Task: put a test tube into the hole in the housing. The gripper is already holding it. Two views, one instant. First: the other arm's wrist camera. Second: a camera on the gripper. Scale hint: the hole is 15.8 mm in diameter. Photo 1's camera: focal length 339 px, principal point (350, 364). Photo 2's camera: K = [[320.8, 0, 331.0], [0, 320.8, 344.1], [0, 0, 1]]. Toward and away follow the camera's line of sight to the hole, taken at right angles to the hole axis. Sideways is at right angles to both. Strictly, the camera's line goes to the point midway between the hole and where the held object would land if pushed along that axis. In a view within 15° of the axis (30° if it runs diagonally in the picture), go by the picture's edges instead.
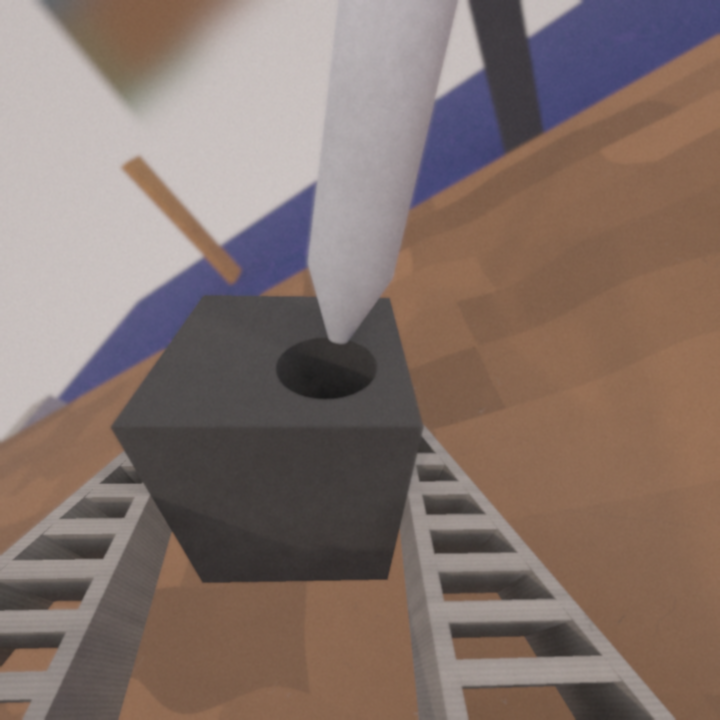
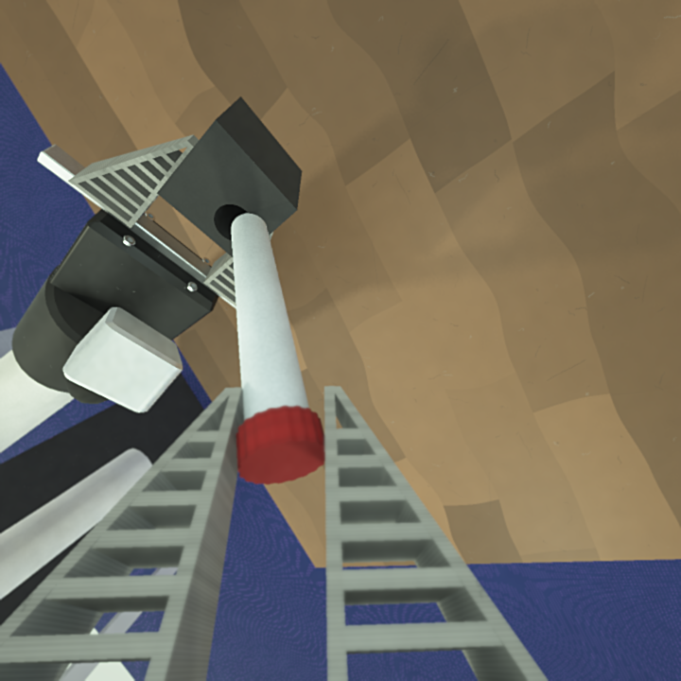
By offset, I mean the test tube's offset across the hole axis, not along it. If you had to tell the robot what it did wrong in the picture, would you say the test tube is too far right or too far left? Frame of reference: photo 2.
I'd say it's too far right.
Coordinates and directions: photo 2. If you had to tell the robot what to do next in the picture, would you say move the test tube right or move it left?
I'd say move it left.
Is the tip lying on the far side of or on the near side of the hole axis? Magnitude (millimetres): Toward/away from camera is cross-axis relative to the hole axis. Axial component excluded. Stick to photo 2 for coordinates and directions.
Near side, 5.6 mm
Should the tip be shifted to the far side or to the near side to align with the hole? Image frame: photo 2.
Far side
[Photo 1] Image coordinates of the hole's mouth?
(326, 364)
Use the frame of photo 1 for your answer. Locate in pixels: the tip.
(338, 339)
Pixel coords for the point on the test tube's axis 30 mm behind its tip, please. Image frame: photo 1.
(374, 131)
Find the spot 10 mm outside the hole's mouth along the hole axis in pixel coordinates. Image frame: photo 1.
(325, 307)
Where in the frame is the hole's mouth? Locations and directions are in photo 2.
(233, 223)
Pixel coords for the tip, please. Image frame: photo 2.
(247, 217)
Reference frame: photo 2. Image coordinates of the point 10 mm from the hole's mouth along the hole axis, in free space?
(228, 235)
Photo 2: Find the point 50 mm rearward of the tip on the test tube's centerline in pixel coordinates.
(258, 289)
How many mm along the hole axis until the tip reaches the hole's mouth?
0.5 mm
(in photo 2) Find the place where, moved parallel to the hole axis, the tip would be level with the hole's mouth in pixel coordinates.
(247, 216)
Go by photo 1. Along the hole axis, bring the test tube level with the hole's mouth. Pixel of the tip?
(338, 341)
